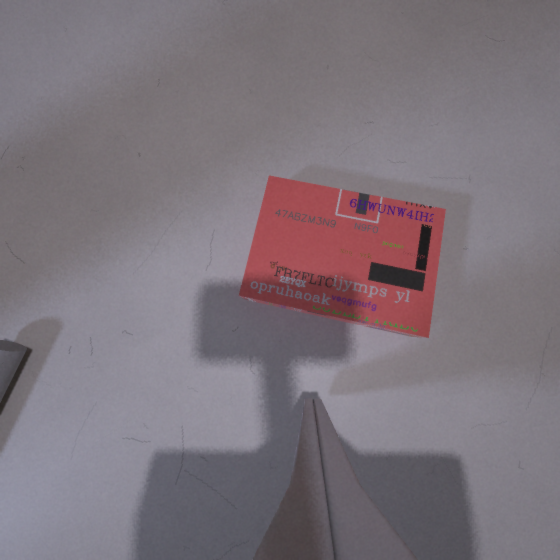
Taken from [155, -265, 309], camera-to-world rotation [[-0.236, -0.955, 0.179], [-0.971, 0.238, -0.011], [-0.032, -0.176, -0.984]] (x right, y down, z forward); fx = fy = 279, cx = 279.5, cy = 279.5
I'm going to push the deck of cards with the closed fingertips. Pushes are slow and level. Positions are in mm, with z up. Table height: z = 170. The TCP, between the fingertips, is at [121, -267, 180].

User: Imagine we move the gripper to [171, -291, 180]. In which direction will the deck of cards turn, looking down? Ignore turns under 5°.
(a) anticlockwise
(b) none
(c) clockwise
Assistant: b

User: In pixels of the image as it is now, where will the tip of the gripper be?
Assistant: [334, 282]

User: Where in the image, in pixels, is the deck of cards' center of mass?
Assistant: [340, 256]

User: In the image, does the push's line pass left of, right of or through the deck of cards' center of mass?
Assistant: Through it

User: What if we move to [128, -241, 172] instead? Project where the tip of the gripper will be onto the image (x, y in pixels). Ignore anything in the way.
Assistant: [252, 397]

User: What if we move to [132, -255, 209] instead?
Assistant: [276, 402]

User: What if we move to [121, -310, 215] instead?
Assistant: [457, 401]
